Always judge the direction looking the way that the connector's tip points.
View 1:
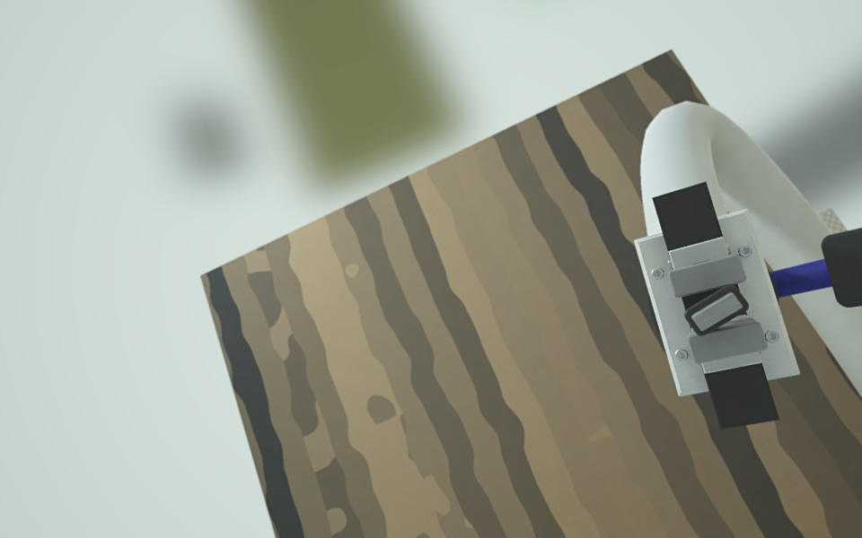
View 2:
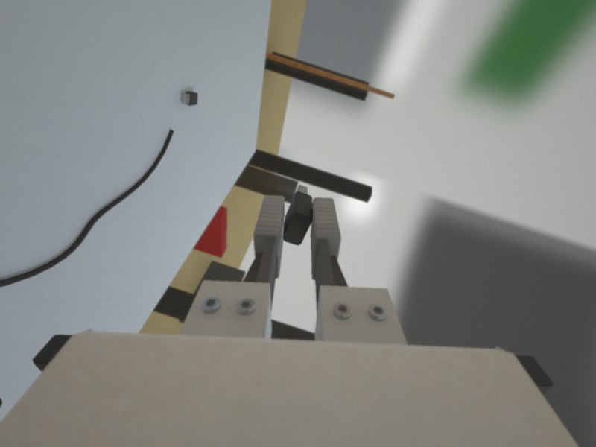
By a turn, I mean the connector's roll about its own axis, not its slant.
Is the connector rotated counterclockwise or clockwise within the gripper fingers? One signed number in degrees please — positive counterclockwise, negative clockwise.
-19
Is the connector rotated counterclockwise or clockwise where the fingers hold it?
Clockwise
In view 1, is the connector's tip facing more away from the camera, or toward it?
Toward
